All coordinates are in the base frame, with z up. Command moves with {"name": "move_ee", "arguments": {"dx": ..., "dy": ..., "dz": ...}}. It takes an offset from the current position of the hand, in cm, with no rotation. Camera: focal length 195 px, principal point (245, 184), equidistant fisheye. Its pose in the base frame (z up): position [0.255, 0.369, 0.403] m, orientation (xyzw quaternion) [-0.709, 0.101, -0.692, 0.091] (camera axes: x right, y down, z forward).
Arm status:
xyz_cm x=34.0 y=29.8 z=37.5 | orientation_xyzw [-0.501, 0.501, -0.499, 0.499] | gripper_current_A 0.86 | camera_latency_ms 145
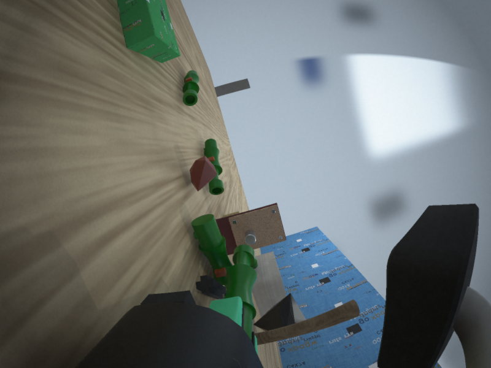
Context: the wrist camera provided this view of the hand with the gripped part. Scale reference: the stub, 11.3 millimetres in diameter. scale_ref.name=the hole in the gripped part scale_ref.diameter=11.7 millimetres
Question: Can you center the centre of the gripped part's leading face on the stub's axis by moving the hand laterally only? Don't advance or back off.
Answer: {"name": "move_ee", "arguments": {"dx": 0.0, "dy": 0.0, "dz": 0.5}}
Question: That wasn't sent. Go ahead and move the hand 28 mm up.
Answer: {"name": "move_ee", "arguments": {"dx": 0.0, "dy": 0.0, "dz": 2.8}}
